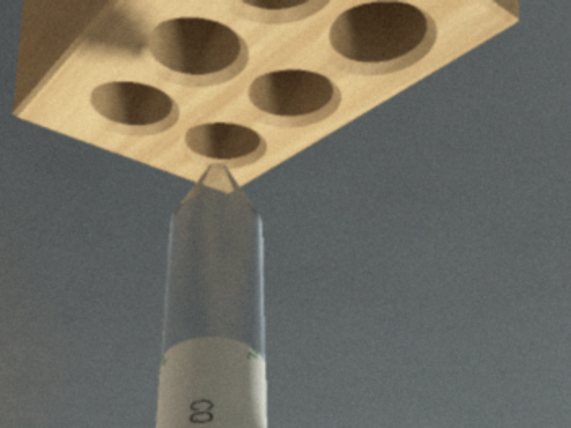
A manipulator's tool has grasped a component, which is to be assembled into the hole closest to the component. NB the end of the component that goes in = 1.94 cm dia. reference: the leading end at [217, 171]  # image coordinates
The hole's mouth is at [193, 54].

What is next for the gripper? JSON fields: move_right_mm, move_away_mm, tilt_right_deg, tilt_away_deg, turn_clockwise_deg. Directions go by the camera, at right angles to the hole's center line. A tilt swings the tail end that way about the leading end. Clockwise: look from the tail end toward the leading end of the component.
{"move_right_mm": -6.4, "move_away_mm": -2.5, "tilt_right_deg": 0, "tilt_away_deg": 21, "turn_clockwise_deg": 0}
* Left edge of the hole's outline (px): [147, 52]
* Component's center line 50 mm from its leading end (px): [213, 352]
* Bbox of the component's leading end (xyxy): [206, 162, 228, 179]
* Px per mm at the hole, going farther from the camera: 2.8
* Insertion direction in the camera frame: [0.03, -0.98, 0.20]
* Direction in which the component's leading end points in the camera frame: [0.02, -0.84, 0.54]
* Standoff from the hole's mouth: 27.1 mm
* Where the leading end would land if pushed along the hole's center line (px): [221, 62]
